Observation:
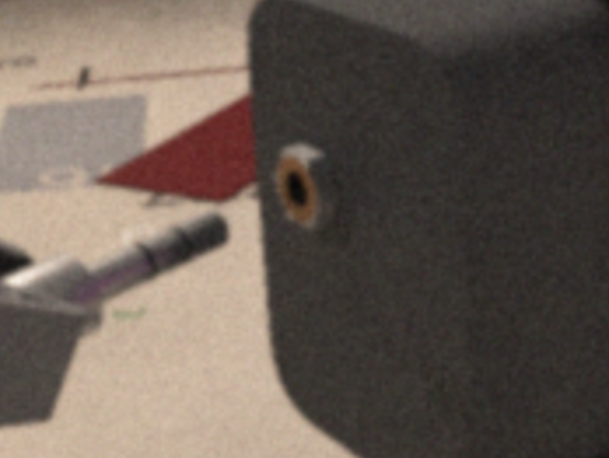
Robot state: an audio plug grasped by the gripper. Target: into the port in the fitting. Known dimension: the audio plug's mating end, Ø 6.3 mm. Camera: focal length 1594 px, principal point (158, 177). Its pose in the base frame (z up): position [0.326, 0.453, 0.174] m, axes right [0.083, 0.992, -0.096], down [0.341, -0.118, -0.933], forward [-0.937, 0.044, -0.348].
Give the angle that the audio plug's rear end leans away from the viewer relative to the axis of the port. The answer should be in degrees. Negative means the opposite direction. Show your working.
If it were straight, the audio plug would be seen about 64° from end-on
It's seen about 52° from end-on
Its rear end leans 64 - 52 = 12° toward the viewer, so its tip points away from the viewer
=> -12
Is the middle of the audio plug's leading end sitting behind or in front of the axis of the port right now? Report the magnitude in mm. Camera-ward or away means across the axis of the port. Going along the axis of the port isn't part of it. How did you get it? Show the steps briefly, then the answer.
Tip at (219, 225), port at (296, 189)
Gap along the axis ≈ 16.4 mm
Pushed straight in, it lands at (306, 200)
Its miss has a component of 6.0 px toward the viewer
Scale that way ≈ 2.98 px/mm
Offset = 6.0 / 2.98 = 2.0 mm
=> in front, 2.0 mm
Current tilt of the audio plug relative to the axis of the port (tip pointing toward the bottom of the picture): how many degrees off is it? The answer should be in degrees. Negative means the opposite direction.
-7
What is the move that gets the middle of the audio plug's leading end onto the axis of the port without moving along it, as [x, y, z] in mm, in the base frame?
[-2.5, -1.1, 1.1]
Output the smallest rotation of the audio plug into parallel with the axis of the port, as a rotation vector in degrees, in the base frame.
[-1, 0, -14]
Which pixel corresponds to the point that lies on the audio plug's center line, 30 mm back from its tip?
(75, 294)
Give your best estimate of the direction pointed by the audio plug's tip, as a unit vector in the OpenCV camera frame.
[0.74, -0.32, 0.60]
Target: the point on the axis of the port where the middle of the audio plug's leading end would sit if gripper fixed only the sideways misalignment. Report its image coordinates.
(210, 214)
